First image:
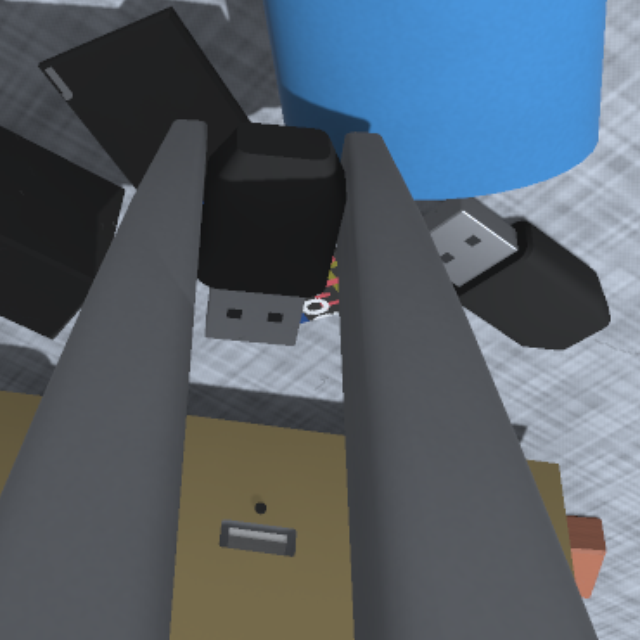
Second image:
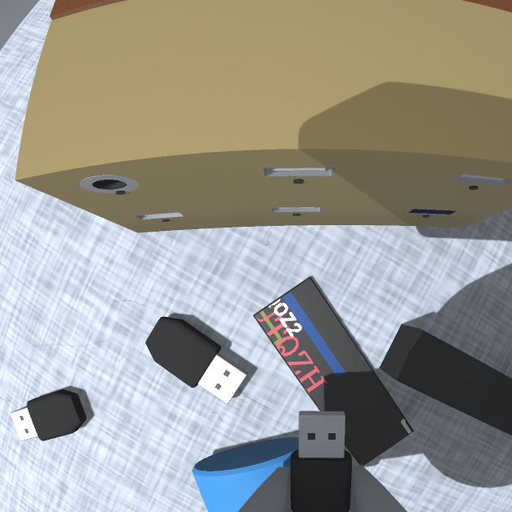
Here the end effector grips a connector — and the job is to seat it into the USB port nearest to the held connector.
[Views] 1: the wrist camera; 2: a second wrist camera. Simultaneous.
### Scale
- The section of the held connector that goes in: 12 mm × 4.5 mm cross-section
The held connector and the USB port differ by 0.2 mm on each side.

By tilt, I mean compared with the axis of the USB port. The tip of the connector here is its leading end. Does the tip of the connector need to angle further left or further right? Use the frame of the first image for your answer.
Further right

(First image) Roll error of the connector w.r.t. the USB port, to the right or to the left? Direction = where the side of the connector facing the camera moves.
right

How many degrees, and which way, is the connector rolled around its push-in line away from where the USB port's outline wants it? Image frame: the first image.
4° counterclockwise.

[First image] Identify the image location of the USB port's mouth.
[258, 537]

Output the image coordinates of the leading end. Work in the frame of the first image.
[250, 329]

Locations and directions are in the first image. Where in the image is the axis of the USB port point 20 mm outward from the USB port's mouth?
[268, 470]

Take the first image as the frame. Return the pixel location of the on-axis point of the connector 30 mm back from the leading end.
[279, 165]

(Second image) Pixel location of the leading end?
[321, 413]

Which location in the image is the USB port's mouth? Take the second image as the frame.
[296, 209]

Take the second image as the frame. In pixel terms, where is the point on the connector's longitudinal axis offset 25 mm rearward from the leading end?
[320, 496]

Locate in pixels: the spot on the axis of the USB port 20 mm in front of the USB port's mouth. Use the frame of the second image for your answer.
[298, 287]

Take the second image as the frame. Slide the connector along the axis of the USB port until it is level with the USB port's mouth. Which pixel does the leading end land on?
[317, 209]

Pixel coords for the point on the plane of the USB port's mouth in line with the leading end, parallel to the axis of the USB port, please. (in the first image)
[225, 532]

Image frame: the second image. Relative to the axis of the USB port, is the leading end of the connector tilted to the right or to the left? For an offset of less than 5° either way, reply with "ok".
ok

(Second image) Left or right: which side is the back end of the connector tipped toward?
Left
